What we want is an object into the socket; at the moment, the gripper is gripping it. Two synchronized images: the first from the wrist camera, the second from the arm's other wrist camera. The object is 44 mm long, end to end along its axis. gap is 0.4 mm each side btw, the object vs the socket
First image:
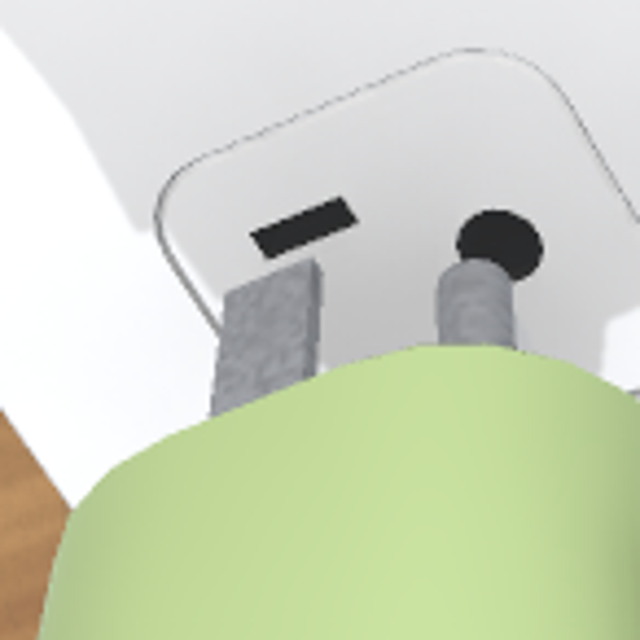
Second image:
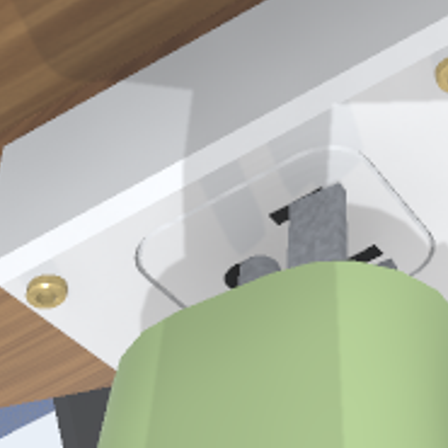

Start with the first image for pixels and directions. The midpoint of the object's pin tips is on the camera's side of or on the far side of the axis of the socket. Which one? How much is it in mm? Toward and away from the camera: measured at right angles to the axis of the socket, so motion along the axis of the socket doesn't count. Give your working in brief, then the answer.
The first image: tip at [392, 314], socket at [420, 277]
The second image: tip at [304, 249], socket at [290, 254]
Let g be the gap along the axis, d the offset away from the first image's camera, and s the offset to the right in the first image
s ≈ -1.2 mm
In the first image it looks 2.5 mm out along the axis: 0.64 g + 0.77 d + 0.01 s = 2.5
In the second image it looks -0.3 mm out along the axis: 0.8 g - 0.59 d - 0.14 s = -0.3
Solving: g = 1.1 mm, d = 2.3 mm
=> far side, 2.3 mm
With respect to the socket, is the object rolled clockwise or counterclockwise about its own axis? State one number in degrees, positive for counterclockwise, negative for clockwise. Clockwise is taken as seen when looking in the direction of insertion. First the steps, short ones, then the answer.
Across its tip, its midline runs from [282, 359] to [506, 268]
Matched to the socket, that would run from [284, 362] to [504, 265]
So it's rolled about 2° clockwise
=> -2
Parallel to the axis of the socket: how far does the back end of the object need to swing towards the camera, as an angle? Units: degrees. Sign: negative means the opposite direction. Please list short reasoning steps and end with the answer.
If it were straight, the object would be seen about 41° from end-on
It's seen about 47° from end-on
Its back end leans 47 - 41 = 6° away from the camera, so its tip points towards the camera
=> 6
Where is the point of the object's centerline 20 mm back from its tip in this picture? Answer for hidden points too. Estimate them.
[388, 613]
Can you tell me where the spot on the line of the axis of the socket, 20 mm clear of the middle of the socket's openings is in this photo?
[367, 533]
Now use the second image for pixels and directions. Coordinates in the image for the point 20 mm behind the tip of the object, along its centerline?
[299, 412]
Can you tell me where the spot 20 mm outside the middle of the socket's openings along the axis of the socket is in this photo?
[312, 428]
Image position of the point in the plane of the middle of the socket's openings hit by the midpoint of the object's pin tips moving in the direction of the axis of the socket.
[303, 240]
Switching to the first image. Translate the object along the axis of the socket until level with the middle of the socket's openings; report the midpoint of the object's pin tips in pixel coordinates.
[395, 302]
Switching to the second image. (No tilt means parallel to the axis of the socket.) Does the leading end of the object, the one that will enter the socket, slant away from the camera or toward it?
away
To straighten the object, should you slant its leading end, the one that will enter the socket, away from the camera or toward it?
toward
